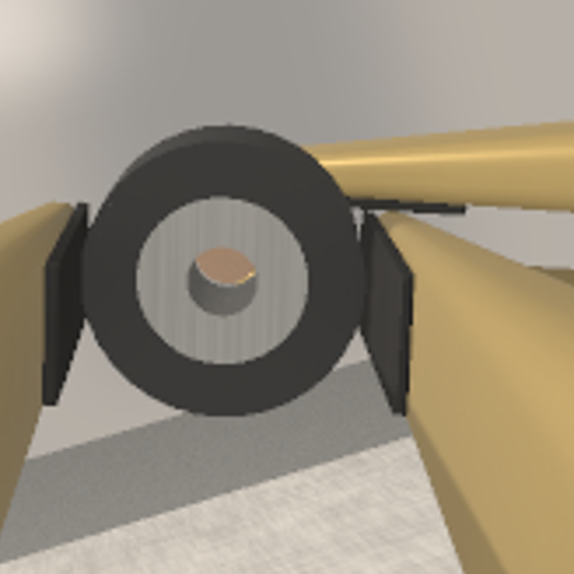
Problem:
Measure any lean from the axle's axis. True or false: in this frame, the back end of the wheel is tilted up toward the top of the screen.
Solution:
False

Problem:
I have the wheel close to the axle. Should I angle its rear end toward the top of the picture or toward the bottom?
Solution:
Top

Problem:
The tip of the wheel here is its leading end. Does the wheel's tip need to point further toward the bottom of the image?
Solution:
Yes
